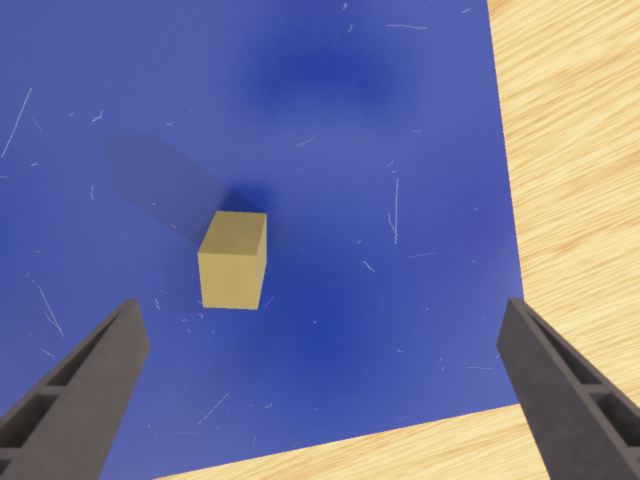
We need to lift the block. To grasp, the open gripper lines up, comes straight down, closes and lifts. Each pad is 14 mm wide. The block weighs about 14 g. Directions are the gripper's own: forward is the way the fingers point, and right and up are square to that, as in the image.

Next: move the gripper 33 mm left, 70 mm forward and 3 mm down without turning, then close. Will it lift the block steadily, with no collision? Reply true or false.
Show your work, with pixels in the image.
Open fingertips: (121, 200) and (339, 199)
Their height above the table: 18 mm
Way in: clear.
Between the pads: nothing. They close 6 mm to the side of it.
Answer: false

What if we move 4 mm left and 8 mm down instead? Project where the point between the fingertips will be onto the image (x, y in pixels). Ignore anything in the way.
(305, 349)

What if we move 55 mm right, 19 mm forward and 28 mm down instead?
(515, 352)

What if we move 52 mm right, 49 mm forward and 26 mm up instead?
(505, 135)

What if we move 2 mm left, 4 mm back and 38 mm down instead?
(314, 450)

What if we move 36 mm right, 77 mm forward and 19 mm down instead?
(414, 227)

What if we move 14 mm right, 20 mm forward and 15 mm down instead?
(373, 315)
